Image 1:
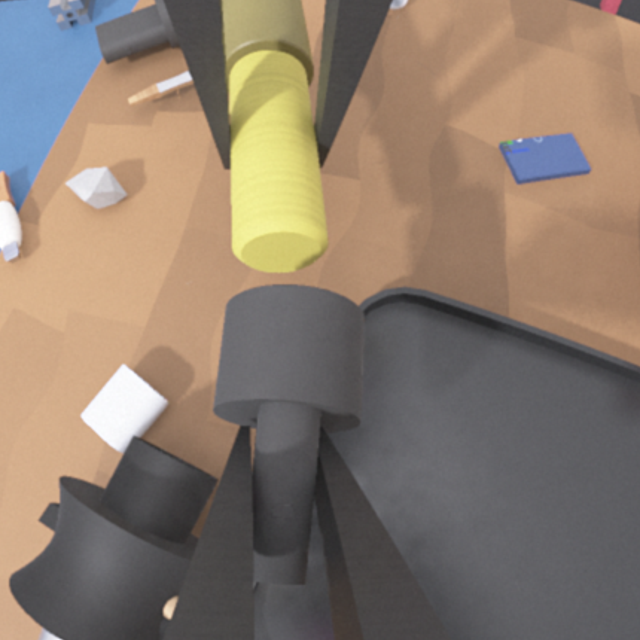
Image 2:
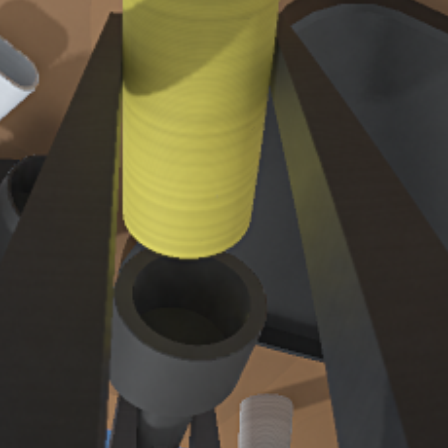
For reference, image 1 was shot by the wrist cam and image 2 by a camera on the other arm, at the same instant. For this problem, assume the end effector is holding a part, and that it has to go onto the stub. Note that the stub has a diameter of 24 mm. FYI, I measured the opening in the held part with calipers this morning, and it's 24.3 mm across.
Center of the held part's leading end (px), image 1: [294, 315]
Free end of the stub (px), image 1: [280, 253]
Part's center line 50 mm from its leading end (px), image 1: [274, 541]
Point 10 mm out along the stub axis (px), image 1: [283, 289]
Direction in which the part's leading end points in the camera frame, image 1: [0.11, -0.94, 0.31]
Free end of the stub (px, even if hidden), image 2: [186, 218]
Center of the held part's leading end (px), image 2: [192, 296]
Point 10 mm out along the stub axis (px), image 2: [183, 252]
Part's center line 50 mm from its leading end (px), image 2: [154, 409]
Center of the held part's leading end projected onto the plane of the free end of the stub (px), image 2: [198, 235]
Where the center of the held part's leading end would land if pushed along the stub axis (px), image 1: [290, 244]

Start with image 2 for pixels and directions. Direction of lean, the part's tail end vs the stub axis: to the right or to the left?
Left

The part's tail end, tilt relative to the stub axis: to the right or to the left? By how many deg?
Left, 7°

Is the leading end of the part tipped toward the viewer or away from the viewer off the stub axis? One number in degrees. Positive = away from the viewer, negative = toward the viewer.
0

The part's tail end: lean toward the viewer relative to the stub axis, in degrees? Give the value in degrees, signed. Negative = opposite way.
0

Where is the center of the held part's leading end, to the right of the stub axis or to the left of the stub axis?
Right

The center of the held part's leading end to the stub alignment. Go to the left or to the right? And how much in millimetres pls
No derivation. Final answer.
Left, 2 mm

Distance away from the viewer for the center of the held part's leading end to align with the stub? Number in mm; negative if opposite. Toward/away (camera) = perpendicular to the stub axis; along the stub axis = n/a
4

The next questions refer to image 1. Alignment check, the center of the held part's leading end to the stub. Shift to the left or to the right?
Left

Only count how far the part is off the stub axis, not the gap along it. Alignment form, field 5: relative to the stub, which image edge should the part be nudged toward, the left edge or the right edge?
Left edge
